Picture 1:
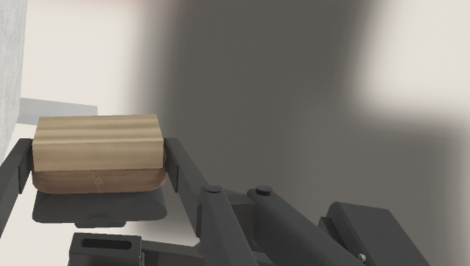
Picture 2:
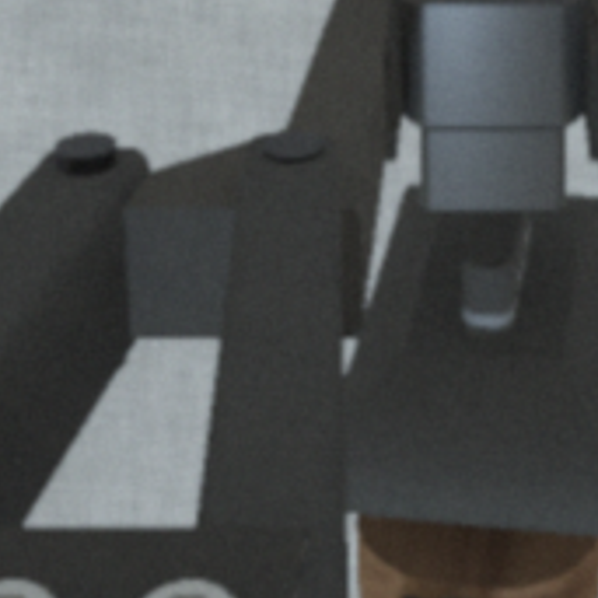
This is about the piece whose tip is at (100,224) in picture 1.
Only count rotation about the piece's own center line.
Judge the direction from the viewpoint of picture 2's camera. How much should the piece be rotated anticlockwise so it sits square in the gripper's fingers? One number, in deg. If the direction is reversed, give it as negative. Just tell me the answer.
0
